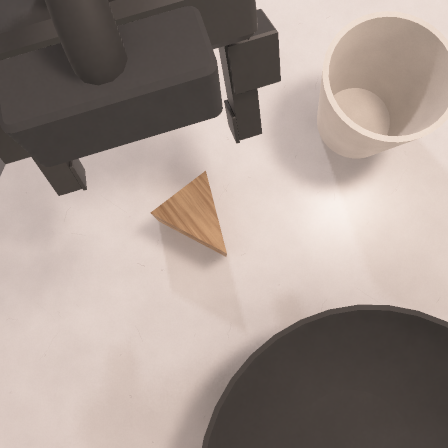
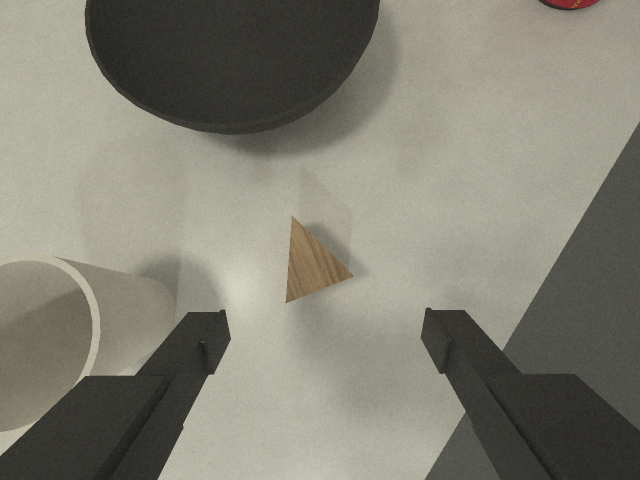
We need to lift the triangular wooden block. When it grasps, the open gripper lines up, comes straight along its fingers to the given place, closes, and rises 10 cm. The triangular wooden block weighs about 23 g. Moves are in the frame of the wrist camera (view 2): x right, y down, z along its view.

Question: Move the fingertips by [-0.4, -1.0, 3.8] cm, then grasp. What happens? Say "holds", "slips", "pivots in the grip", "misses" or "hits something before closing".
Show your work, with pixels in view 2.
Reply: Open fingertips: [247, 284] and [387, 283]
Their height above the table: 3.7 cm
Way in: clear.
The fingers overlap it by 0.3 cm from their tips.
They meet a corner or a slope.
That's too steep for friction to hold.
Answer: slips
